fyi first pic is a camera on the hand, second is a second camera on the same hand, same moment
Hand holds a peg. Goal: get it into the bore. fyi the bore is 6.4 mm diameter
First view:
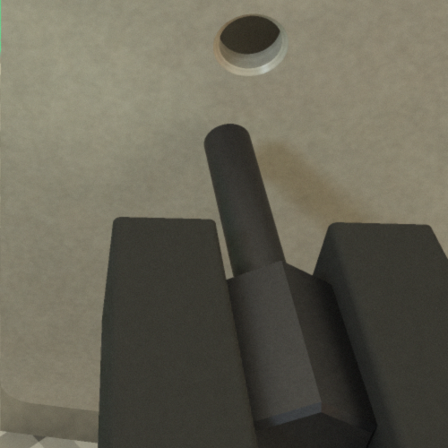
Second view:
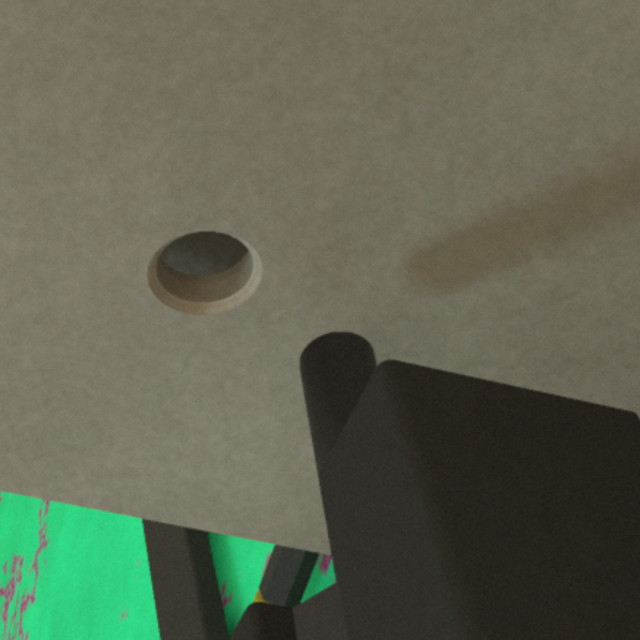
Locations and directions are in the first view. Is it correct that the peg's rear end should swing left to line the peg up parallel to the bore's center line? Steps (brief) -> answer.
Tip at (227, 142)
30 mm back along its center line: (284, 366)
If it were straight, that would be at (236, 368)
The difference has a component of 48.4 px right
At about 12.45 px/mm, that's 48.4 / 12.45 = 3.9 mm
Its rear end leans asin(3.9 / 30) = 7° that way, so its tip points left
Answer: Yes
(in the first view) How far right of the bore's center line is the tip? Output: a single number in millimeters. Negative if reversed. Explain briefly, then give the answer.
Tip at (227, 142), bore at (250, 45)
Gap along the axis ≈ 4.5 mm
Pushed straight in, it lands at (226, 116)
Its miss has a component of 28.6 px left
Scale that way ≈ 9.7 px/mm
Offset = 28.6 / 9.7 = 2.9 mm
Answer: -2.9
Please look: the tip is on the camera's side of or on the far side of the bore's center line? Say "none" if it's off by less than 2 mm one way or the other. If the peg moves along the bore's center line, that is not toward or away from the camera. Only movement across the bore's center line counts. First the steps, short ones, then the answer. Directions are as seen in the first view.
The first view: tip at (227, 142), bore at (250, 45)
The second view: tip at (336, 360), bore at (204, 273)
Let g be the gap along the axis, d the offset away from the first view's camera, and s the offset to the right in the first view
s ≈ -2.9 mm
In the first view it looks 9.8 mm out along the axis: 0.55 g + 0.83 d + 0.02 s = 9.8
In the second view it looks 8.2 mm across the axis (right is positive): 0.99 d + 0.17 s = 8.2
Solving: g = 4.7 mm, d = 8.8 mm
Answer: Far side
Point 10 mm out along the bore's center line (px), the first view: (255, 103)
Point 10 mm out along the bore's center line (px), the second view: (210, 384)
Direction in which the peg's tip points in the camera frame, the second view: [0.04, -0.66, 0.75]
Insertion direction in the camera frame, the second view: [0.05, -0.75, 0.66]
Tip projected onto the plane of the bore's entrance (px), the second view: (330, 313)
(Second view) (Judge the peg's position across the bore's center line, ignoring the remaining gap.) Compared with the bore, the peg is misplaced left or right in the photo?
Right
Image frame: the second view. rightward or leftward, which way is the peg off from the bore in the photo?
rightward
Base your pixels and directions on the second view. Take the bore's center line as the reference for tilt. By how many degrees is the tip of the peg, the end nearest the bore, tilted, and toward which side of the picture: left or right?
2° to the left
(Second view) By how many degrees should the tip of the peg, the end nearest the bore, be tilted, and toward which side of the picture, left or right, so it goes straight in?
2° to the right
